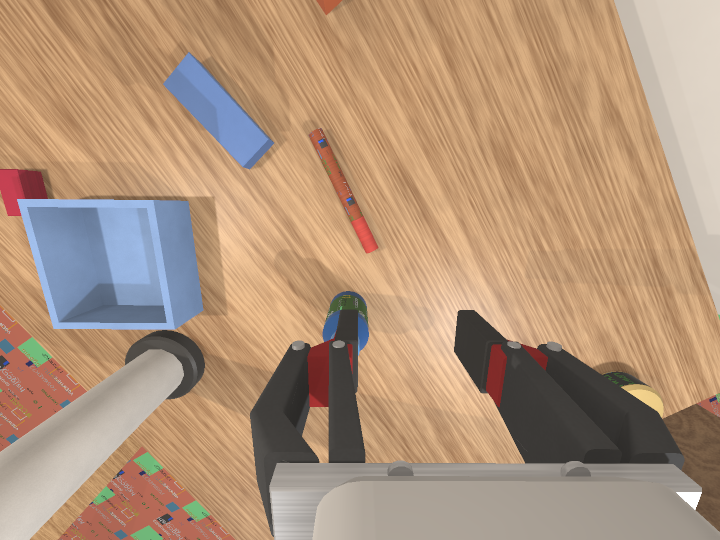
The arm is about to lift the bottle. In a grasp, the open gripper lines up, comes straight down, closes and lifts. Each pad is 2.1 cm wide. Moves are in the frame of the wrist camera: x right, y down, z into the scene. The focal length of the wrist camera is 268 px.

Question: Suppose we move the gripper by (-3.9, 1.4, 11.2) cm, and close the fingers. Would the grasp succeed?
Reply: No.

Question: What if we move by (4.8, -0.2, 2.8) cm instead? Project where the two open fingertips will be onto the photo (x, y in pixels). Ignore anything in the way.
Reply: (434, 317) and (515, 318)

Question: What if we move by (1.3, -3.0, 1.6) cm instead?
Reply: (380, 273) and (467, 274)
